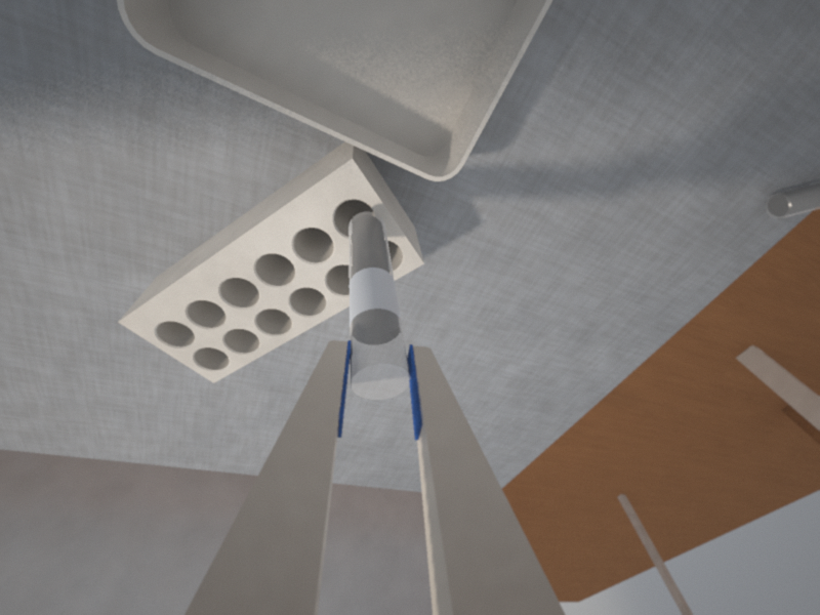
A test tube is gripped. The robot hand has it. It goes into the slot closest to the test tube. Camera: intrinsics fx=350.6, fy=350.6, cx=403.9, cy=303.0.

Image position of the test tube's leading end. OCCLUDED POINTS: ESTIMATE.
x=367, y=227
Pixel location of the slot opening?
x=354, y=220
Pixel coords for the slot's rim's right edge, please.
x=375, y=221
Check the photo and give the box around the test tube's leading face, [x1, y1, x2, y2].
[350, 212, 383, 241]
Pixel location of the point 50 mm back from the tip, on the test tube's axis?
x=372, y=284
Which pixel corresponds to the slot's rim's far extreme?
x=354, y=238
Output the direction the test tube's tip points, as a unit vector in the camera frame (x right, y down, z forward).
[-0.12, -0.66, 0.74]
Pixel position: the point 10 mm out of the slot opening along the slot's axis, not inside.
x=354, y=227
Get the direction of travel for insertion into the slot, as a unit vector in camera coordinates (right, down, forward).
[-0.09, -0.60, 0.79]
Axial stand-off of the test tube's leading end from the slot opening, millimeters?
8 mm
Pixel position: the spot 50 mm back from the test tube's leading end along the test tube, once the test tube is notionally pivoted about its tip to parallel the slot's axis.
x=367, y=277
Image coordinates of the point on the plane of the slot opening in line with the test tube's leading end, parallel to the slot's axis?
x=366, y=221
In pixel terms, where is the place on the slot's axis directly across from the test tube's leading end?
x=354, y=225
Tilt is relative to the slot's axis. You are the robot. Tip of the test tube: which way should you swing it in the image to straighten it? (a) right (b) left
a
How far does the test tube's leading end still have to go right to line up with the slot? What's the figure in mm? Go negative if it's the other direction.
-7
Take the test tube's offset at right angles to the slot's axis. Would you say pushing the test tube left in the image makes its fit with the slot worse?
No
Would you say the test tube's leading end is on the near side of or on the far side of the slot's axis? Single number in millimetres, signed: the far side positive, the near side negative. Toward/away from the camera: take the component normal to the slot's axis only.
1
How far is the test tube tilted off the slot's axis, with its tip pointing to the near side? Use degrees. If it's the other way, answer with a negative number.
4
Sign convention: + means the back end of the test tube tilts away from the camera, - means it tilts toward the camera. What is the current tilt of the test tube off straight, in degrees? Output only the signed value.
+4
